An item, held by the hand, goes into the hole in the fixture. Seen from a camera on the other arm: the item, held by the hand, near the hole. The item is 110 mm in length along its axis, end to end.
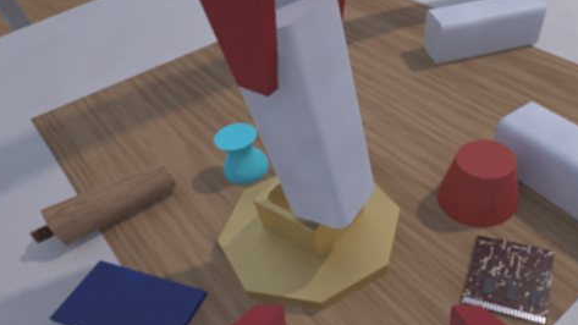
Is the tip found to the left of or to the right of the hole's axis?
right
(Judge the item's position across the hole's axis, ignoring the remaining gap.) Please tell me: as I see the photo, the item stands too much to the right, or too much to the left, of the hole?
Too much to the right
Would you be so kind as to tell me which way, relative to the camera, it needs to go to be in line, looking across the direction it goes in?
Away from the camera
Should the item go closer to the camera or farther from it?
Farther
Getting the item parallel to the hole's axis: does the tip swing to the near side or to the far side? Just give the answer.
far side
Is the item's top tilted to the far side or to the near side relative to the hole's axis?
far side
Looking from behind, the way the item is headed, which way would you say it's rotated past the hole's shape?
Counterclockwise.
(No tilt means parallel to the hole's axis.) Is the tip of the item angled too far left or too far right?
Too far right
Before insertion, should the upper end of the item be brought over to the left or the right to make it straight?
right
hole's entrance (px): [307, 190]
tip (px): [333, 198]
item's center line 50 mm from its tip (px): [312, 129]
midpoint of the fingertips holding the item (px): [292, 64]
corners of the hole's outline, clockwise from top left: [262, 198], [303, 161], [352, 182], [312, 223]
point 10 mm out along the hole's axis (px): [305, 179]
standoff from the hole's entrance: 8 mm
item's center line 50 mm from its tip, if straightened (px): [322, 130]
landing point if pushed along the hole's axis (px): [334, 208]
